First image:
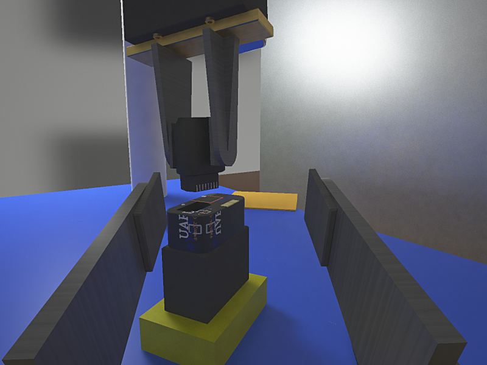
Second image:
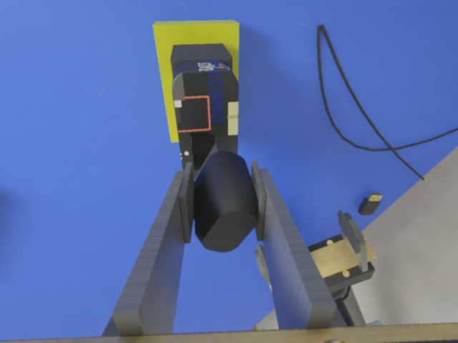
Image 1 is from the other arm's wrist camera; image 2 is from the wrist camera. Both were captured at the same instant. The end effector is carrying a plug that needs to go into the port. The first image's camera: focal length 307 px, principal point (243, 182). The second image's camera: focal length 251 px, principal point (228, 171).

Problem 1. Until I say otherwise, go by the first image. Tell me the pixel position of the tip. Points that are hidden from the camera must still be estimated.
(202, 188)

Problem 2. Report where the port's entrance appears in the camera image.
(195, 206)

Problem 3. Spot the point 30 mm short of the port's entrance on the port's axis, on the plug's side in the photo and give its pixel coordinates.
(194, 156)

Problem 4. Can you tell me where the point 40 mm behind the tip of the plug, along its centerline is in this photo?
(198, 118)

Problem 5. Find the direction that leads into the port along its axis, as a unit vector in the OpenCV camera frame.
[0.00, 0.98, 0.18]

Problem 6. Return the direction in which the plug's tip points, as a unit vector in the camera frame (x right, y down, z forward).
[0.02, 0.98, 0.22]

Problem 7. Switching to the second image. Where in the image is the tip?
(216, 163)

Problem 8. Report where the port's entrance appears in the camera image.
(204, 151)

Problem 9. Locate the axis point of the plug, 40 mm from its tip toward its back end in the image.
(228, 231)

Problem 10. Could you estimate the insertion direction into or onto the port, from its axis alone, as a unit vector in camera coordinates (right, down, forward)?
[-0.14, -0.58, 0.80]

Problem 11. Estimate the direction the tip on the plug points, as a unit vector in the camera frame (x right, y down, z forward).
[-0.14, -0.61, 0.78]

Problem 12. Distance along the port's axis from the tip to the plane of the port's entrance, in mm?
11.7 mm

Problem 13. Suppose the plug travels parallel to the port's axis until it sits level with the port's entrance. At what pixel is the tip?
(214, 151)

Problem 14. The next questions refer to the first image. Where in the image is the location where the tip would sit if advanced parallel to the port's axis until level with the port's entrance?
(202, 207)

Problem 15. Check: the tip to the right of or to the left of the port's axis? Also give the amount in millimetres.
right, 4.0 mm

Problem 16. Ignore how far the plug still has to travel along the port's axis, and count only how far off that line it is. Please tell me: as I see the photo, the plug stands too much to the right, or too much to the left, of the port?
Too much to the right

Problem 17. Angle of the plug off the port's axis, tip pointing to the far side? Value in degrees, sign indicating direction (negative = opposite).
2

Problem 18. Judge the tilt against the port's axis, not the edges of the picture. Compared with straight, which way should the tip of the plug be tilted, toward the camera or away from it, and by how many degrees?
Toward the camera, 2°

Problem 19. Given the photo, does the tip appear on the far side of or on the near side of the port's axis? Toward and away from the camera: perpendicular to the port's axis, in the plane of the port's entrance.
near side

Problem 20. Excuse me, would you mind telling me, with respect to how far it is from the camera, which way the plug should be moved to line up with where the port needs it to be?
Farther from the camera

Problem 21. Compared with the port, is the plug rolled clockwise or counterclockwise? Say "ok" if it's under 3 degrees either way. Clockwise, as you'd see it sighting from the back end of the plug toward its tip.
clockwise

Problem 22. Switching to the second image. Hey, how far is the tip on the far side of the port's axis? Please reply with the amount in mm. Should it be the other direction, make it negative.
0.5
